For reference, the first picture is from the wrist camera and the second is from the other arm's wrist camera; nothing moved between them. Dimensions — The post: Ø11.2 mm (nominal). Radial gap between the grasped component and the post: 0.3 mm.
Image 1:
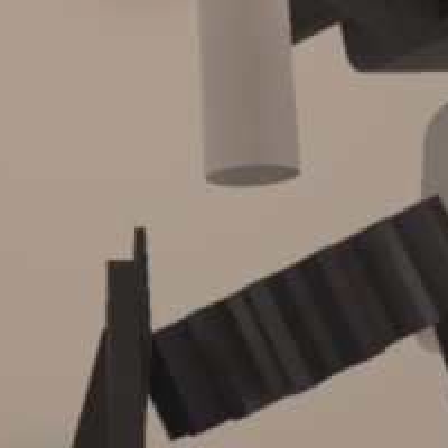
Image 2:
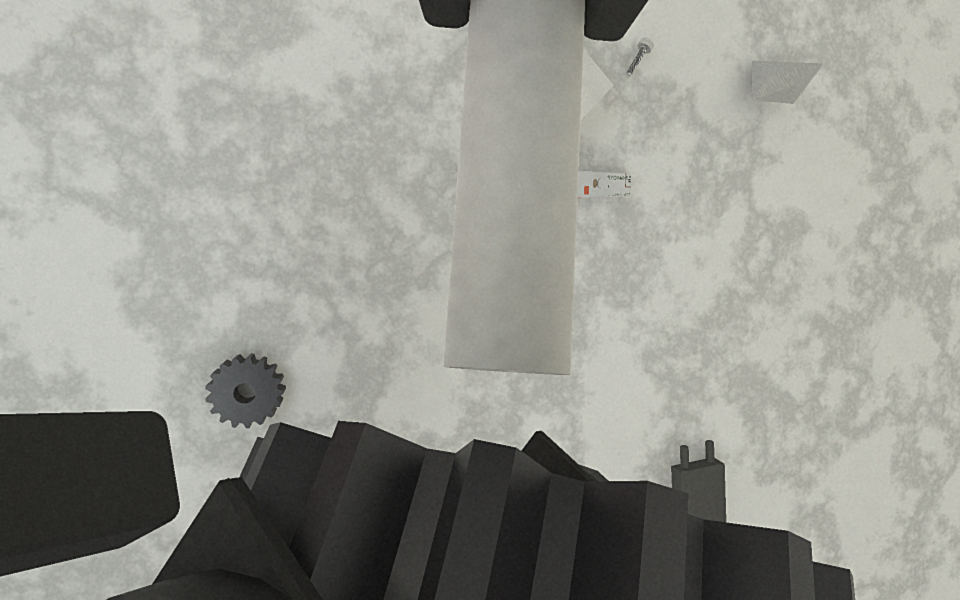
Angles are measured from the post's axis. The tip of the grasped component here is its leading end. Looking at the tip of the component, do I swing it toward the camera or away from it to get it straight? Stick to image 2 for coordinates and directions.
Toward
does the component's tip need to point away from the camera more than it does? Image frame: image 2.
no
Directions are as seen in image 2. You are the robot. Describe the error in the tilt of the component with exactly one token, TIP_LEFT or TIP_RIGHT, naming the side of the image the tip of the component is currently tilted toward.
TIP_RIGHT
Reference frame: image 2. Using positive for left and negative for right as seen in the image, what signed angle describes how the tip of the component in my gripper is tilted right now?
-9°
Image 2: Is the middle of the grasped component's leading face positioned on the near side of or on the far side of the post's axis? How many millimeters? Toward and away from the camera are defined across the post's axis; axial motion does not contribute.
5.1 mm to the near side
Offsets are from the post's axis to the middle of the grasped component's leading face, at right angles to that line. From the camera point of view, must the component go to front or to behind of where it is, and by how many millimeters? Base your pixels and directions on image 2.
To behind, 5.1 mm
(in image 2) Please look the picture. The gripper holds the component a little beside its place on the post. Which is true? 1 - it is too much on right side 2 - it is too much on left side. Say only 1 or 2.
1
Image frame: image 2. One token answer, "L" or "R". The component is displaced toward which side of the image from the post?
R
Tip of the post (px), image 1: (252, 176)
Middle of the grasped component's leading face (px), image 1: (284, 274)
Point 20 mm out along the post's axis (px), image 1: (259, 348)
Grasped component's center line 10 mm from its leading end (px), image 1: (320, 350)
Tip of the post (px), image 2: (506, 371)
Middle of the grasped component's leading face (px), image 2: (524, 521)
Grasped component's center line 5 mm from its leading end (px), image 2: (511, 595)
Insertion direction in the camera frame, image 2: [0.06, -0.99, 0.15]
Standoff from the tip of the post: 11.2 mm
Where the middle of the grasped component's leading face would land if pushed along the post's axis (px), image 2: (532, 371)
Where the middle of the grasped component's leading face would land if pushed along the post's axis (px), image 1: (279, 182)
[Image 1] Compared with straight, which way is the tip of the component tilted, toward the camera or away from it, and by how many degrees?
Toward the camera, 5°
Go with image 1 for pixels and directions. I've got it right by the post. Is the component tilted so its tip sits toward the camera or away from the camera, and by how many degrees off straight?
Tip toward the camera, 5°
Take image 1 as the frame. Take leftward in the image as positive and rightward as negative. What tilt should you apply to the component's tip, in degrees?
-23°
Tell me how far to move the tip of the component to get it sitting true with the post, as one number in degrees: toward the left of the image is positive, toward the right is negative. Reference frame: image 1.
-23°
